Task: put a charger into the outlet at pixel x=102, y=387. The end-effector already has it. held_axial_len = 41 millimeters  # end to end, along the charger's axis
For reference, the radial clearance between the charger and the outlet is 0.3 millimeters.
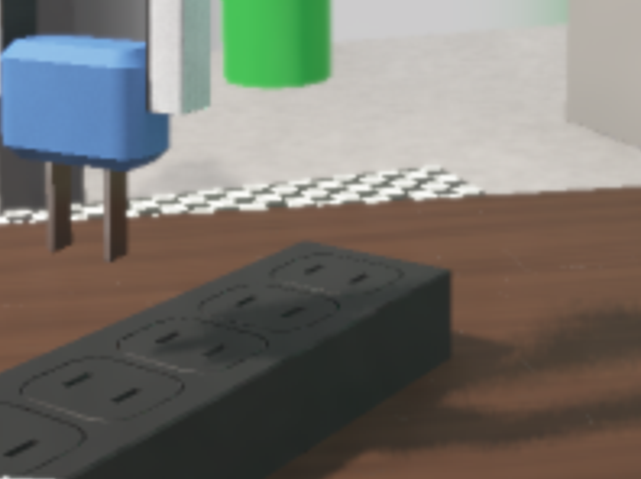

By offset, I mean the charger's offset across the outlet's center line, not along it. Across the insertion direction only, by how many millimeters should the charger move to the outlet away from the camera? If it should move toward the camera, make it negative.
-10.3 mm

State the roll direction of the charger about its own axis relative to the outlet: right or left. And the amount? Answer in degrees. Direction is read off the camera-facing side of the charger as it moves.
12 deg right

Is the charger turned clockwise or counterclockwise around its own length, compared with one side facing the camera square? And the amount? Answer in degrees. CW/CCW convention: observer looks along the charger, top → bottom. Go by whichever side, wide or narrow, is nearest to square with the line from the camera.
33 deg clockwise

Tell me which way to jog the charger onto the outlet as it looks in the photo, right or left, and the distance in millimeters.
Right, 1.2 millimeters

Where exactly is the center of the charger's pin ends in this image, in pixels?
(87, 254)

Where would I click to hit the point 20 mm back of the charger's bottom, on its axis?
(86, 151)

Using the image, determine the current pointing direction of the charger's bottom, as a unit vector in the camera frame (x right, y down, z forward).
[-0.02, 0.98, 0.20]

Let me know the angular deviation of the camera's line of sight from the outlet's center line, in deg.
67

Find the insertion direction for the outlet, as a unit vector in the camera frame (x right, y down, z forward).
[0.03, 0.97, 0.22]

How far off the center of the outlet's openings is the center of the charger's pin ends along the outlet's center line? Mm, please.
23.0 mm

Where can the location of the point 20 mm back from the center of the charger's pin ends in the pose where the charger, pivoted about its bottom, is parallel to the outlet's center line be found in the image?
(81, 152)

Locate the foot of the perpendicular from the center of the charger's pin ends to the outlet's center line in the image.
(94, 270)

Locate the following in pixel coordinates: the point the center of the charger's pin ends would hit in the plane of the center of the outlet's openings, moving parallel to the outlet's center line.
(94, 366)
